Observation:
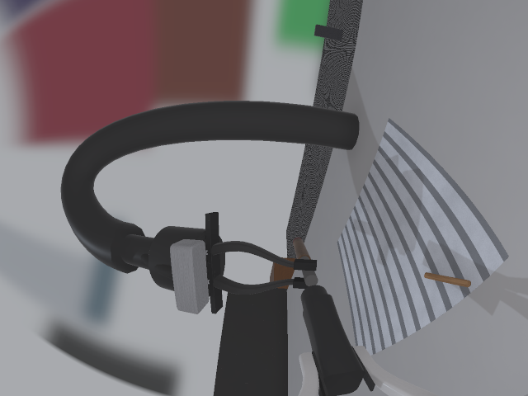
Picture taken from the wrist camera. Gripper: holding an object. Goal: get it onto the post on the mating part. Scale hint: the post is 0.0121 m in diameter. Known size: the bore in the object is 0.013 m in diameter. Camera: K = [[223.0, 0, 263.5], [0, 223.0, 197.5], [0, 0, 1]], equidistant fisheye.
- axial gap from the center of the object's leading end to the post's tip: 21.6 mm
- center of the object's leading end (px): (314, 296)
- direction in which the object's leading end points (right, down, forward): [0.02, -0.15, 0.99]

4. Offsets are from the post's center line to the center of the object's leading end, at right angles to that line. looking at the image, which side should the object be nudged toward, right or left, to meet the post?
right

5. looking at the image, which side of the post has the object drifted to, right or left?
left
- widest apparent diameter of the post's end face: 13 px
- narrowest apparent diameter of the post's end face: 12 px
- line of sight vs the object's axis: 36 degrees
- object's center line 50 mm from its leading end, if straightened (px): (324, 330)
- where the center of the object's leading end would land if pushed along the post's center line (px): (310, 285)
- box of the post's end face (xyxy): [305, 275, 317, 286]

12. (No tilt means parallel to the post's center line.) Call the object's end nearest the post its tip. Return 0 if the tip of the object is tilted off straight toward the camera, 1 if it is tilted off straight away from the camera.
0

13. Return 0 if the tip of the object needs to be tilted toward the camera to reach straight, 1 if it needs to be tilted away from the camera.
1

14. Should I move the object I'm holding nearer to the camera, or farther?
I should move it nearer.
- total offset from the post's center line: 4.7 mm
